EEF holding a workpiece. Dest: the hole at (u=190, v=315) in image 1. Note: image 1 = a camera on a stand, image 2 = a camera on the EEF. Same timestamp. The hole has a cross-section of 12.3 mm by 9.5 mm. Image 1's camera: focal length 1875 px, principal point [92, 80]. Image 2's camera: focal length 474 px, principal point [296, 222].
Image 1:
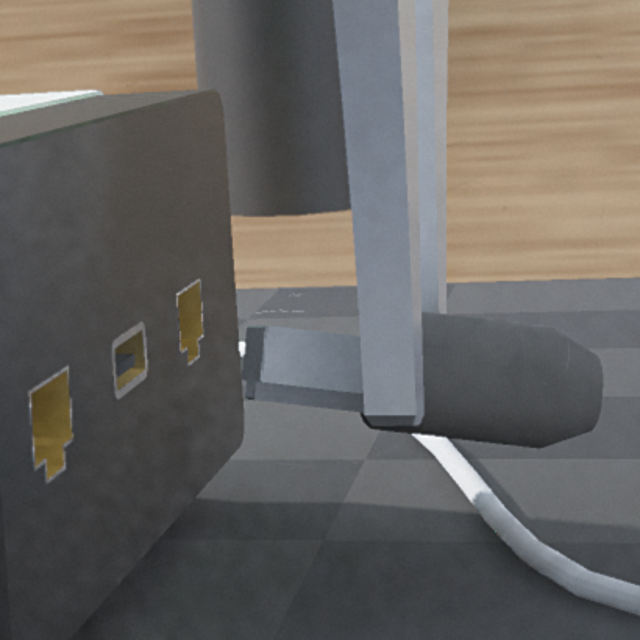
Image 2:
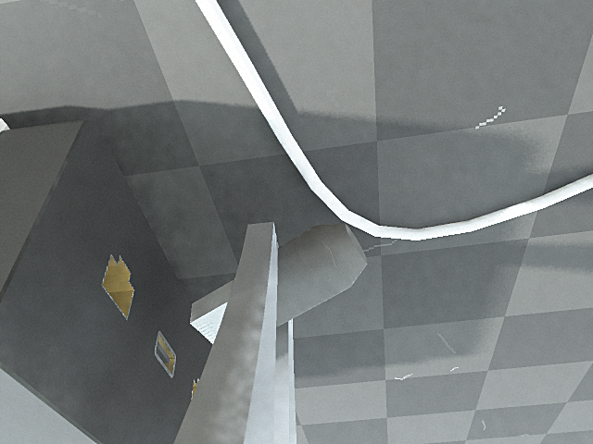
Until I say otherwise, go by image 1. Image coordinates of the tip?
[253, 353]
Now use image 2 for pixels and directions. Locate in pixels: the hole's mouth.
[119, 287]
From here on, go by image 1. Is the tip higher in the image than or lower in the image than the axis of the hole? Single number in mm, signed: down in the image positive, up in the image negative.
4.8
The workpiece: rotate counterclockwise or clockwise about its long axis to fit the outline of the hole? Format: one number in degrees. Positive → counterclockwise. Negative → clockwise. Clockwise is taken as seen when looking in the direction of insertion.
12
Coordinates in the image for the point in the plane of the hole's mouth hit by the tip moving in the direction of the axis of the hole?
[150, 354]
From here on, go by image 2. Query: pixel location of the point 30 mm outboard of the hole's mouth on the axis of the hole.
[260, 273]
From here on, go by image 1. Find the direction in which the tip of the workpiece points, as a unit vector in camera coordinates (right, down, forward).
[-0.99, -0.13, -0.10]
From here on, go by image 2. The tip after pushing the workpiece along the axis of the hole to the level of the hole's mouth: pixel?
[154, 332]
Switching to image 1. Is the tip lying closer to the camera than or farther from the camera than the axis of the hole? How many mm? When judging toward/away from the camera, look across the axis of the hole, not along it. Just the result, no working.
Closer, 20.1 mm
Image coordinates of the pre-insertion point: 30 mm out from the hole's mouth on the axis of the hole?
[417, 310]
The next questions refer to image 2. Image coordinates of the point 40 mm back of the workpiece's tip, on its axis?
[349, 246]
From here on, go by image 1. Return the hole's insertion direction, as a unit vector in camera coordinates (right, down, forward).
[-0.95, 0.06, 0.29]
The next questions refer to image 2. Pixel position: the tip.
[205, 327]
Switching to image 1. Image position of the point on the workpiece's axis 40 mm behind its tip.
[573, 390]
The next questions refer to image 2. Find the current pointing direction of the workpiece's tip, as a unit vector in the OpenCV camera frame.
[-0.84, 0.50, 0.20]
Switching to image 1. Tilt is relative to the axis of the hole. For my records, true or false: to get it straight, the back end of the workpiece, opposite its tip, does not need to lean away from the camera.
True
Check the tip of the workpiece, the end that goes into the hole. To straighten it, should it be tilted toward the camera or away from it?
Away from it
